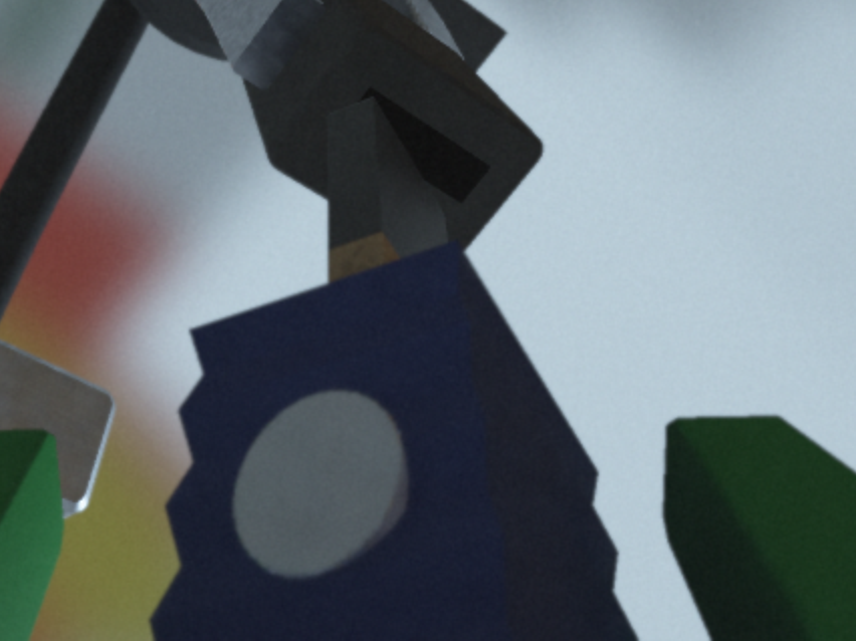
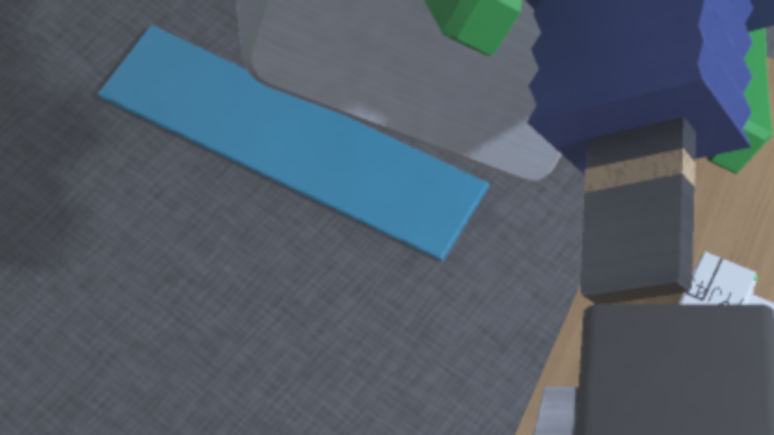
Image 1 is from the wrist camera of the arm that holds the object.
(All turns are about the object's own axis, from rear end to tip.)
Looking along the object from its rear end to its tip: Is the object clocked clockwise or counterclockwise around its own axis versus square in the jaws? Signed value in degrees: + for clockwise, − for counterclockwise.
-24

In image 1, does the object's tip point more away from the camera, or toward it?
away

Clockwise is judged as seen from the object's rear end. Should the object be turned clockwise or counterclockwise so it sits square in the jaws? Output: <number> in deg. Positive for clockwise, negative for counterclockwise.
24

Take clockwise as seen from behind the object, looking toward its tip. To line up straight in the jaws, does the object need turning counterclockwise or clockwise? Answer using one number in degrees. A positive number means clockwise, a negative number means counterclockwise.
24

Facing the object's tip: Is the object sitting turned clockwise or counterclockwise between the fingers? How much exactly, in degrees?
clockwise, 24°
